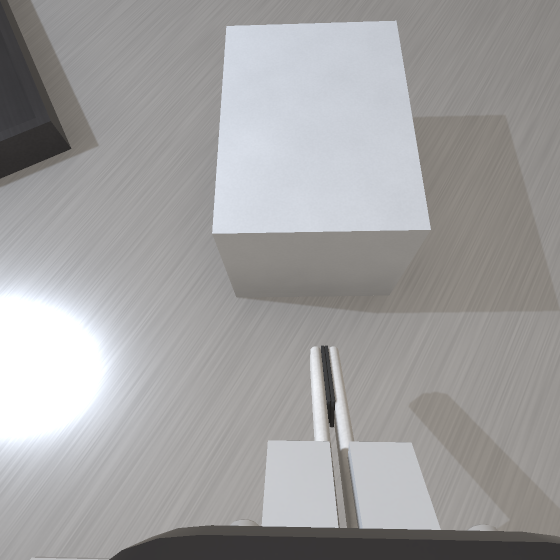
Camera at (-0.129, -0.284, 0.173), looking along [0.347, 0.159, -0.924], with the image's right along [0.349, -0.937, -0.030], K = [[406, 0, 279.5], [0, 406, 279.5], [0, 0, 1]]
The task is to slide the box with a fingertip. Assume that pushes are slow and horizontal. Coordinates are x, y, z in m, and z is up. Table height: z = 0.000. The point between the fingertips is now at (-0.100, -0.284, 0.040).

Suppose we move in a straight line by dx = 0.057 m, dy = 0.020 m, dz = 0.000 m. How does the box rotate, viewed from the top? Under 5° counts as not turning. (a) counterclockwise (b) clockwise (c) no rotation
c

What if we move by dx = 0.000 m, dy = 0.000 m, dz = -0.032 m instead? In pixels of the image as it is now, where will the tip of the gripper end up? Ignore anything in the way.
(318, 373)

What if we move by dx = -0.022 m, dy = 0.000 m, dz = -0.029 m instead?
(300, 428)

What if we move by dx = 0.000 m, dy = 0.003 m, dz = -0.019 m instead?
(313, 365)
